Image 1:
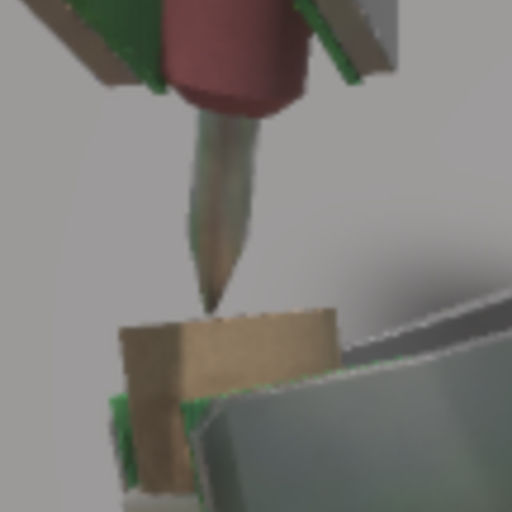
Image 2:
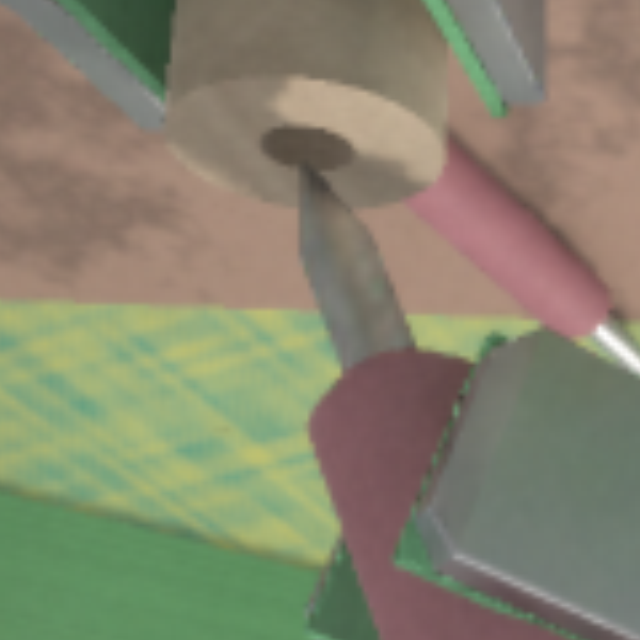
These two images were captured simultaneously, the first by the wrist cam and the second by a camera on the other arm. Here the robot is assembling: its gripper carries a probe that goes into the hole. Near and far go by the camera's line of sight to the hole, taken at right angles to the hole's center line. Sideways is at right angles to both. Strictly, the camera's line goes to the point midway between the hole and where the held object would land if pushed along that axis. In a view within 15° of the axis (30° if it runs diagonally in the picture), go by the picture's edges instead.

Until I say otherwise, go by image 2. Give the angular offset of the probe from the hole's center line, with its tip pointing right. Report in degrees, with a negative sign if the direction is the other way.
-18
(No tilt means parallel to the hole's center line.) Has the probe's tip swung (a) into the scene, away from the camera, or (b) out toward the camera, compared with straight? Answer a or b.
a
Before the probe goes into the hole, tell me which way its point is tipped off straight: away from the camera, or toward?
Away
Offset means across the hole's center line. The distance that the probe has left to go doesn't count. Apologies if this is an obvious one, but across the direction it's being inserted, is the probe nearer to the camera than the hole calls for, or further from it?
further
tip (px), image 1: [209, 314]
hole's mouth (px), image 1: [229, 317]
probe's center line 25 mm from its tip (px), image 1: [238, 26]
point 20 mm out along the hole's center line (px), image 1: [199, 85]
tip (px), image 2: [304, 165]
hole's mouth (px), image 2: [308, 148]
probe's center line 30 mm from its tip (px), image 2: [449, 536]
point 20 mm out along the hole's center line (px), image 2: [290, 430]
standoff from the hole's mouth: 0.4 mm
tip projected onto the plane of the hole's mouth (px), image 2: [305, 160]
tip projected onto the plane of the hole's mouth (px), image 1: [210, 319]
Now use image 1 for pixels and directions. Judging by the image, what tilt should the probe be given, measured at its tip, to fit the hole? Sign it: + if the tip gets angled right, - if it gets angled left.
12°
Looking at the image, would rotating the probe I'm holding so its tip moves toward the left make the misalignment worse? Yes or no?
Yes
